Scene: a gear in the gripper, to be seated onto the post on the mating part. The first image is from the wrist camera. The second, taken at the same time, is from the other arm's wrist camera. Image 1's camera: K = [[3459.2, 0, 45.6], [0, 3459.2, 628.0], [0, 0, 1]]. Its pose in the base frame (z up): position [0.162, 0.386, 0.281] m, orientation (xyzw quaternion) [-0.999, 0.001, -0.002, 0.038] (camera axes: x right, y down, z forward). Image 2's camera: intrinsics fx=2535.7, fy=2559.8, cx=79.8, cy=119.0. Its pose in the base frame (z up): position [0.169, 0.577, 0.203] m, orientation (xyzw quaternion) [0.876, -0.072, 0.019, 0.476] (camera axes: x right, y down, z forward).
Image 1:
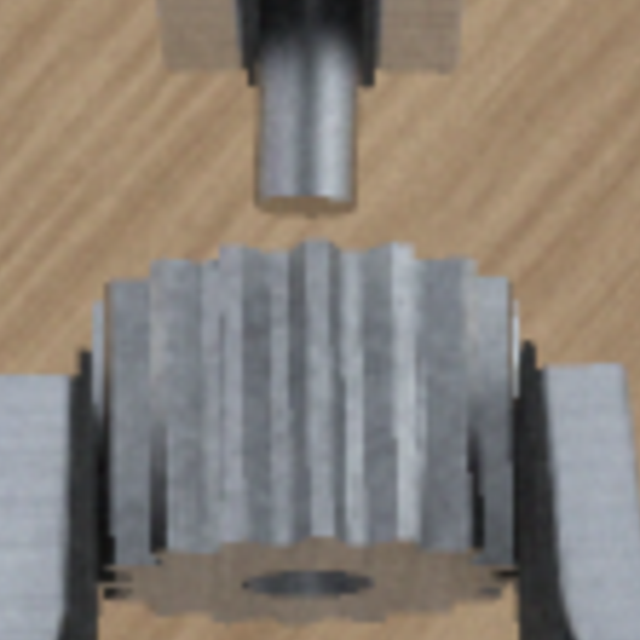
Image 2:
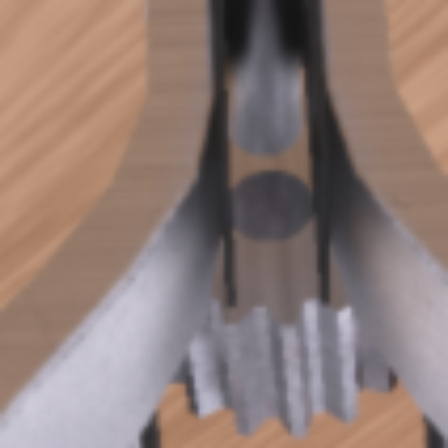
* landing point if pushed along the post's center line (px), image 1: [307, 192]
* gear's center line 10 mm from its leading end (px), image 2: [278, 285]
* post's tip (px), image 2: [264, 124]
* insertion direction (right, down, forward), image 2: [-0.07, -0.55, -0.83]
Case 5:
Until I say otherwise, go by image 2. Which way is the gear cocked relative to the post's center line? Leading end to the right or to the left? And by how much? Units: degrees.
left, 3°
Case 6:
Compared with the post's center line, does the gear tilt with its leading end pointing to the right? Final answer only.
no
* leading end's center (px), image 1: [303, 304]
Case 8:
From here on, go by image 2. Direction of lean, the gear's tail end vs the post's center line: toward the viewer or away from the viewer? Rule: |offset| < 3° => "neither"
toward
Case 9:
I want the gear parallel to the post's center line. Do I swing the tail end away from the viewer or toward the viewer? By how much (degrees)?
away, 6°
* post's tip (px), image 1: [304, 206]
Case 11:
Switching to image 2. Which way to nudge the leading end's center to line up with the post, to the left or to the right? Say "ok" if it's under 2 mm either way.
ok
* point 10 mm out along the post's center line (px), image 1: [298, 397]
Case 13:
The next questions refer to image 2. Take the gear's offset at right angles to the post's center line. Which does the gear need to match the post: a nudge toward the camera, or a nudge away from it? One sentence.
It needs a nudge away from the camera.
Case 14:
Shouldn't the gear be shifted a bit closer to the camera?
No
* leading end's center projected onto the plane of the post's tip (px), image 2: [269, 163]
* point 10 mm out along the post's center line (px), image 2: [265, 198]
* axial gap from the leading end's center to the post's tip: 6 mm
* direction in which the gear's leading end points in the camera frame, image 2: [-0.12, -0.63, -0.77]
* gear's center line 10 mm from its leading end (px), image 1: [306, 496]
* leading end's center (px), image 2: [270, 205]
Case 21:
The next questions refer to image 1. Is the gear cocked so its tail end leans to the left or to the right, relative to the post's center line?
right
